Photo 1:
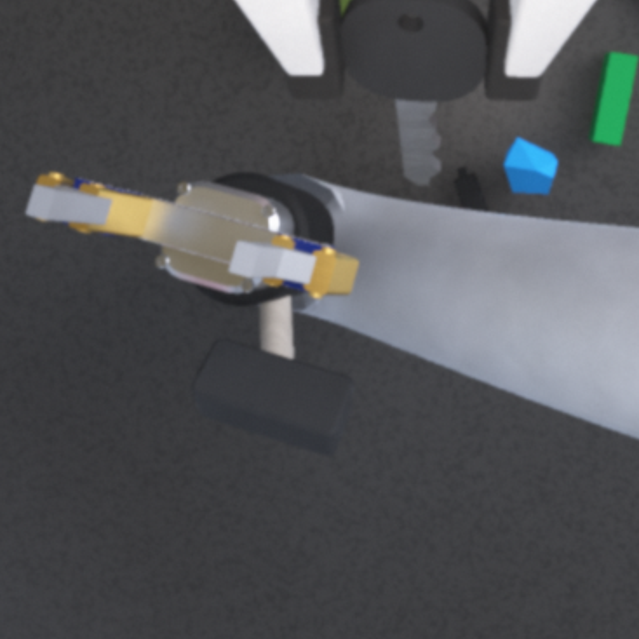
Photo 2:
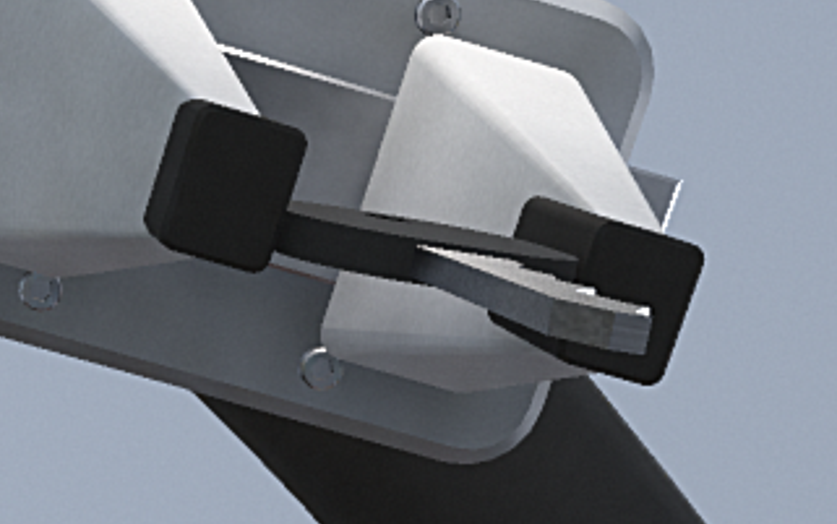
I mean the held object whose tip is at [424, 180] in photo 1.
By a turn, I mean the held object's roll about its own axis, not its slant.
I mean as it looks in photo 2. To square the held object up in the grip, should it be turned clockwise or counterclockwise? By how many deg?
Clockwise, 7°
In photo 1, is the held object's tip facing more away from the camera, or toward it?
Away
